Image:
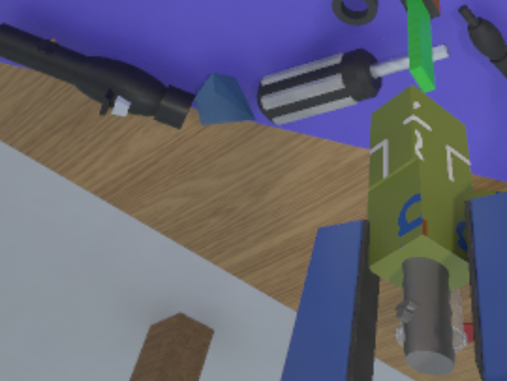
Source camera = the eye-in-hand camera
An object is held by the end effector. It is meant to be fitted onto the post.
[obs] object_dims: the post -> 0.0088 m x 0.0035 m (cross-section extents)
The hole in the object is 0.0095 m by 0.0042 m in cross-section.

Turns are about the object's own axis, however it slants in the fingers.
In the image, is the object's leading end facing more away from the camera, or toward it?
away
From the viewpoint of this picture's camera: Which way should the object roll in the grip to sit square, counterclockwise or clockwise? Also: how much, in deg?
clockwise, 29.0°
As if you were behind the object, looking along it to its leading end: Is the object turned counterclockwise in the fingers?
yes
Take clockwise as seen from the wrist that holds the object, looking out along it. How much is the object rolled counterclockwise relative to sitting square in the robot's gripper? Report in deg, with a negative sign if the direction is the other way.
29.0
